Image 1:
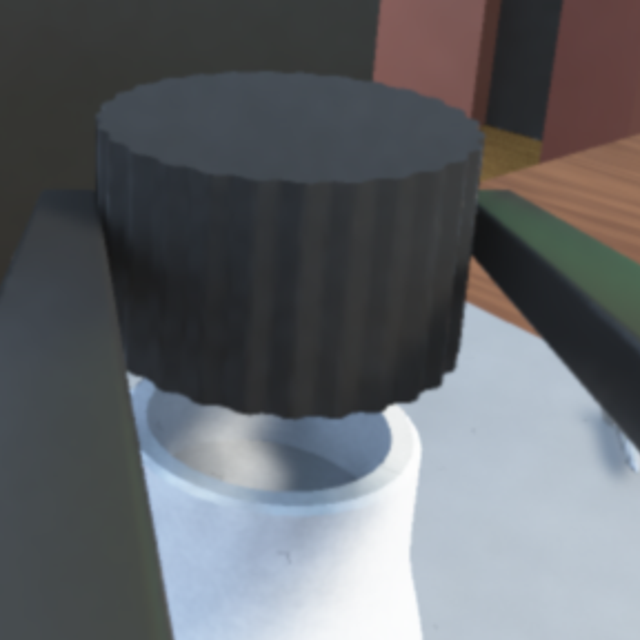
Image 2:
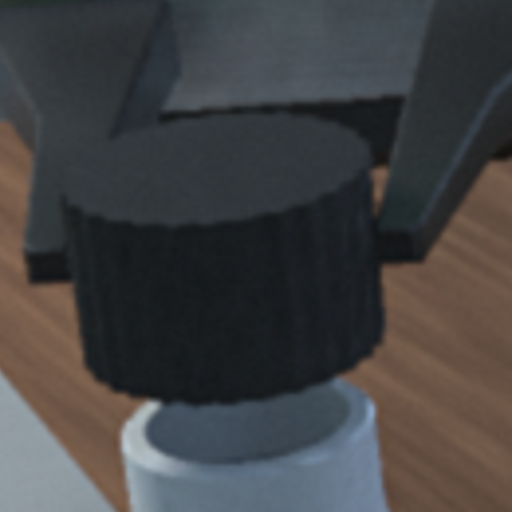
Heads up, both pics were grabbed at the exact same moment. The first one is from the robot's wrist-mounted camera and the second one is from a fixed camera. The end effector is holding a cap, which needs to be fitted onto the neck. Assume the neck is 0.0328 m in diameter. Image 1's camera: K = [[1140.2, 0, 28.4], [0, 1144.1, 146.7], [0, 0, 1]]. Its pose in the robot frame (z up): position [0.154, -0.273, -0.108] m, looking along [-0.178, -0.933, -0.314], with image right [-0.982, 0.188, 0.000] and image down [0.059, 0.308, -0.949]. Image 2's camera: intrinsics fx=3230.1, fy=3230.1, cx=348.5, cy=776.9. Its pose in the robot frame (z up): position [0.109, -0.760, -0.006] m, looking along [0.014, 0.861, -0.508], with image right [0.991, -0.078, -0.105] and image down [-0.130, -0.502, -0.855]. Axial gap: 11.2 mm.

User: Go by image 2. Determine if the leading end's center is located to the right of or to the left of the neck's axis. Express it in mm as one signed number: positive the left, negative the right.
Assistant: 0

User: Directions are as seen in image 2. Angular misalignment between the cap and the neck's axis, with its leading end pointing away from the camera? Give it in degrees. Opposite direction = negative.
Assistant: +0.2

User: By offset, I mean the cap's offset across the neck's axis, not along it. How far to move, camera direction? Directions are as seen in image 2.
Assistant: 1 mm away from the camera.

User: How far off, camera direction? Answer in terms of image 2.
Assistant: 1 mm too close to the camera.
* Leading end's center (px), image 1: [271, 324]
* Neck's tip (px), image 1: [266, 419]
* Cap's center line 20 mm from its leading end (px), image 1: [282, 150]
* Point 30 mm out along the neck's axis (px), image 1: [285, 165]
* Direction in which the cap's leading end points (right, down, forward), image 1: [0.01, 0.95, 0.31]
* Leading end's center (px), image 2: [234, 342]
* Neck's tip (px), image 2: [246, 419]
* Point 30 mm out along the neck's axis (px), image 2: [217, 199]
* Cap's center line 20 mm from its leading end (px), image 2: [217, 192]
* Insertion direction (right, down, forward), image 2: [0.10, 0.86, 0.51]
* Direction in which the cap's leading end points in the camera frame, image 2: [0.09, 0.86, 0.51]
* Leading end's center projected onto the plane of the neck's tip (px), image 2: [245, 423]
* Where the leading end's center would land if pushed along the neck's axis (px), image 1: [265, 414]
